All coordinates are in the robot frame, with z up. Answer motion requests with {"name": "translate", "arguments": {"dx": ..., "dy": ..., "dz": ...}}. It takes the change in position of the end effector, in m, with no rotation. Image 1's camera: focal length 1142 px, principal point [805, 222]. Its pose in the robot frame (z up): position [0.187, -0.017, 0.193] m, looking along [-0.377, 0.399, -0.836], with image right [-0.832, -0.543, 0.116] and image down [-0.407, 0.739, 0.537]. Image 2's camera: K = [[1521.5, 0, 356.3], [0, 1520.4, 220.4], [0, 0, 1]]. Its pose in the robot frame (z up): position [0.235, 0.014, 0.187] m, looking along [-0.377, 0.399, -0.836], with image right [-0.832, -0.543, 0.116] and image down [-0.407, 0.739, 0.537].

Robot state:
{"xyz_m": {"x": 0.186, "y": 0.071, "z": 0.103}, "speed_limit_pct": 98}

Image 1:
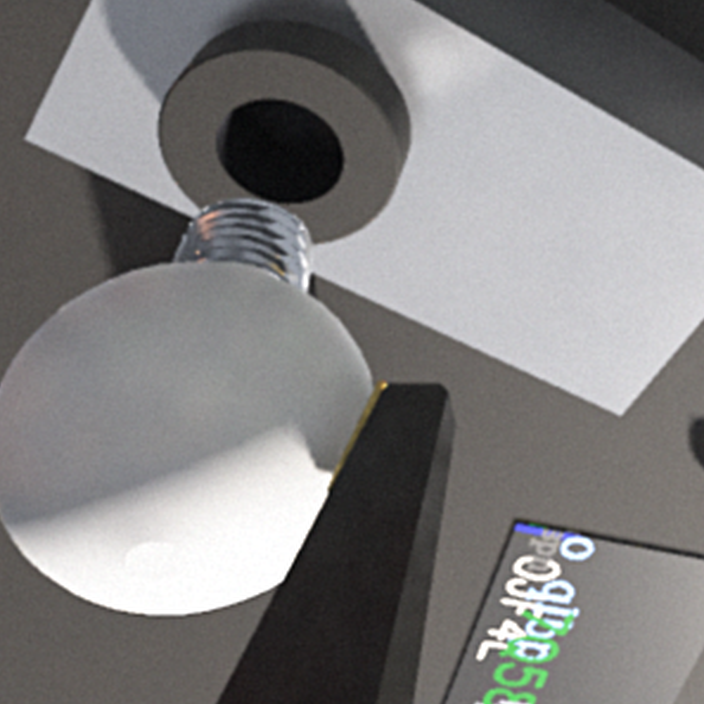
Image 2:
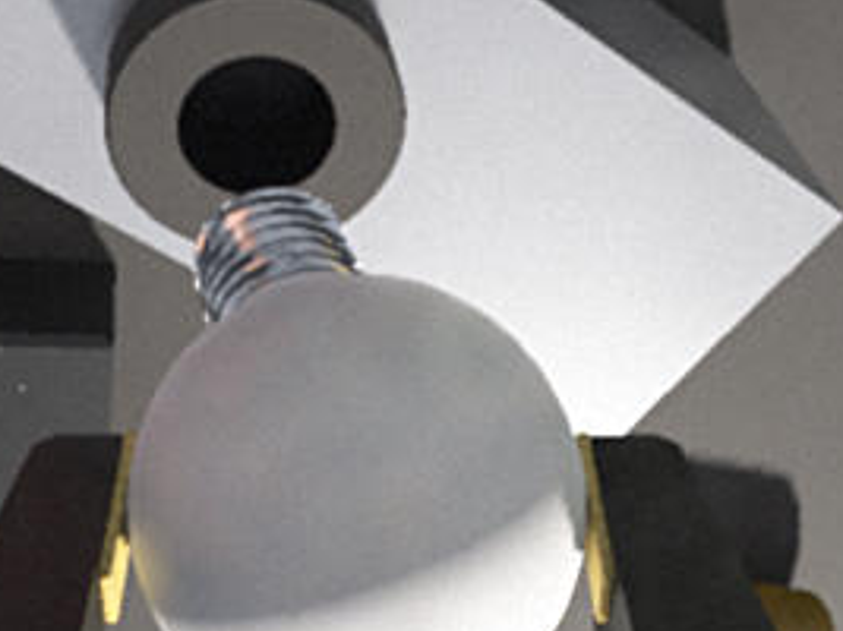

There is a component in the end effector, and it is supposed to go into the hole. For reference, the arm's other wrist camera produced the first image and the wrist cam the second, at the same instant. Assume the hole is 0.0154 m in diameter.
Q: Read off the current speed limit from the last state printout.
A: 98%
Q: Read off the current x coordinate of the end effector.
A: 0.186
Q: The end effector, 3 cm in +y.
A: {"name": "translate", "arguments": {"dx": 0.000, "dy": 0.030, "dz": 0.000}}
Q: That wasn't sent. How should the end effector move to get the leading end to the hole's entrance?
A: {"name": "translate", "arguments": {"dx": 0.002, "dy": -0.003, "dz": -0.016}}
